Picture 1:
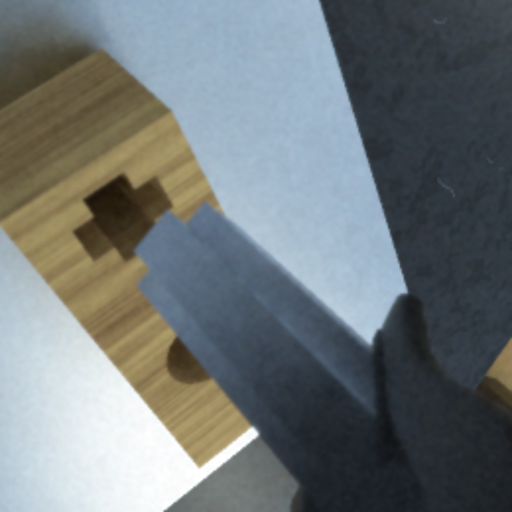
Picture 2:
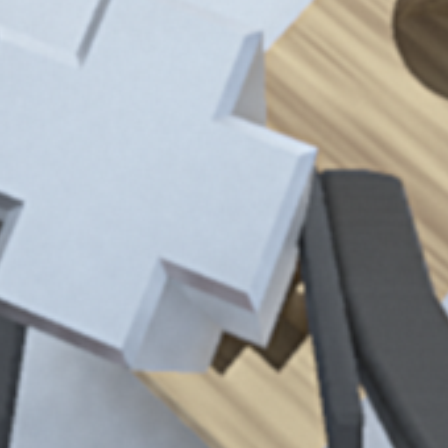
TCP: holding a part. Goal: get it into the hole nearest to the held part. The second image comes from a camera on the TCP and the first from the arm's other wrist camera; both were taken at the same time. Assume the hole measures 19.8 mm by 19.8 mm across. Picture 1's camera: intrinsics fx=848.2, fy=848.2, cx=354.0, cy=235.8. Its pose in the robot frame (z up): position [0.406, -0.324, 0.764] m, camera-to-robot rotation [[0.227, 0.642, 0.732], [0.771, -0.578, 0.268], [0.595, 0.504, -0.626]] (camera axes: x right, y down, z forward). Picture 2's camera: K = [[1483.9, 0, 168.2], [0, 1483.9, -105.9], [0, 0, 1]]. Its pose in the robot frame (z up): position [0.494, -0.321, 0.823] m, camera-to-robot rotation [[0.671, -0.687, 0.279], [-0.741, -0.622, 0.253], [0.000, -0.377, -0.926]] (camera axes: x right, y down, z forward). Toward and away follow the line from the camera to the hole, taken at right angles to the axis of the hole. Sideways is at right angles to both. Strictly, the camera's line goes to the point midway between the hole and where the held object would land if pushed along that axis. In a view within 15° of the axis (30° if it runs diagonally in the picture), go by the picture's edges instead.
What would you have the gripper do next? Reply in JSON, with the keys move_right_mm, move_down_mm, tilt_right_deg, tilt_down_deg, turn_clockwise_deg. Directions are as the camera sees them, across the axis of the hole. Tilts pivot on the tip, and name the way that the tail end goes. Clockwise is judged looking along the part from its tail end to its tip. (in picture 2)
{"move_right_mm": 6.2, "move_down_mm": -1.1, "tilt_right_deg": 4, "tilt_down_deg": -4, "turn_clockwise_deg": 20}
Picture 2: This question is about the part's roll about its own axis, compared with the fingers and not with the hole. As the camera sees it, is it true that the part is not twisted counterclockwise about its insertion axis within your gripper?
Yes
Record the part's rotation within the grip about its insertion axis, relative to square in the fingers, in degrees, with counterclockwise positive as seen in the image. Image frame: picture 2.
-22°
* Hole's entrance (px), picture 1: (124, 218)
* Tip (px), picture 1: (185, 252)
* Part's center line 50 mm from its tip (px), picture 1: (338, 411)
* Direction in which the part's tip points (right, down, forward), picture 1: [-0.57, -0.44, 0.69]
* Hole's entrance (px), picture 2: (244, 291)
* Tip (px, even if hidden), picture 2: (200, 274)
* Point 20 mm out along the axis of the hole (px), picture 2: (252, 268)
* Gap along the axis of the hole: 23.7 mm
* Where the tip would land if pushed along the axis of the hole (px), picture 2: (196, 300)
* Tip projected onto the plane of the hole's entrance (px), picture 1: (130, 191)
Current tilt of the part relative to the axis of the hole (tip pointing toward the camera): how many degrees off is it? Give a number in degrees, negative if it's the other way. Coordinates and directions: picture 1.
-6
